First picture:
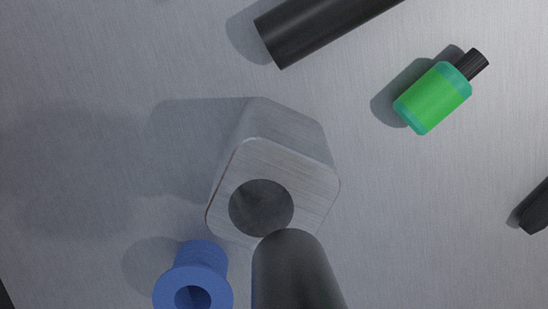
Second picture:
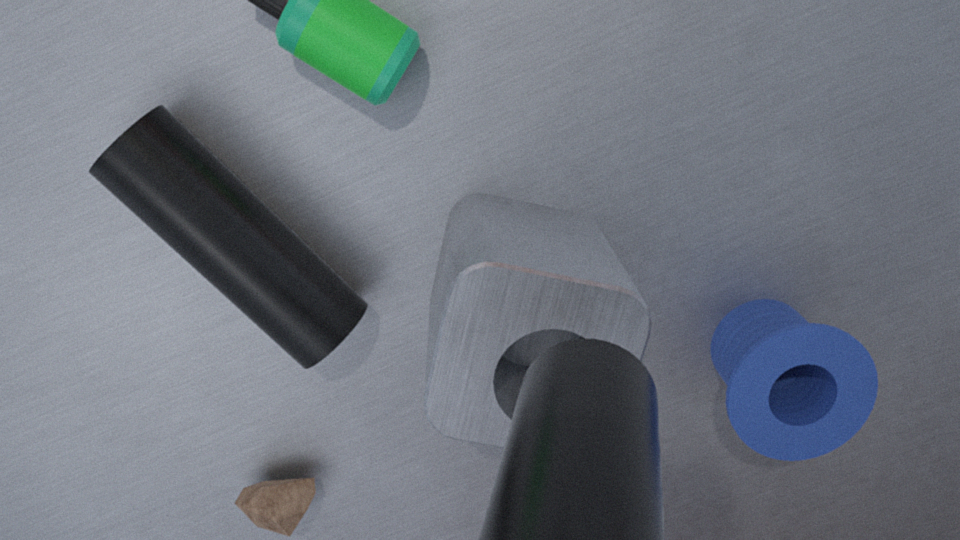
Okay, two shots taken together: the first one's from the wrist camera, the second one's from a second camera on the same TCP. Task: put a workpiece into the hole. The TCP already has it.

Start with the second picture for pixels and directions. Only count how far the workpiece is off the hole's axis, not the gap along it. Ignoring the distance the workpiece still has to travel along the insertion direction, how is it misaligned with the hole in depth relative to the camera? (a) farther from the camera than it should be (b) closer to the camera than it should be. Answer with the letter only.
b
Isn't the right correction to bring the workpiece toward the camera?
No
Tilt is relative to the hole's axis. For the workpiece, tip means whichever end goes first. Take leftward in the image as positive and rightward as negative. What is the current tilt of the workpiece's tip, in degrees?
-12°
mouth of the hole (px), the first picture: [261, 209]
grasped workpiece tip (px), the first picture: [289, 264]
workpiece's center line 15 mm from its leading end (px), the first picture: [293, 284]
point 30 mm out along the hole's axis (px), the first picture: [259, 253]
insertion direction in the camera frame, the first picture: [-0.01, -0.36, 0.93]
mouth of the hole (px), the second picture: [550, 381]
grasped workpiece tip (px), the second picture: [588, 400]
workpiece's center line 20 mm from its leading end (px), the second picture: [581, 461]
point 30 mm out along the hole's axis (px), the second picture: [569, 456]
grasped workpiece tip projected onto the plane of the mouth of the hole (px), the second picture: [566, 337]
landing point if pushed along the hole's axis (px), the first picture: [286, 221]
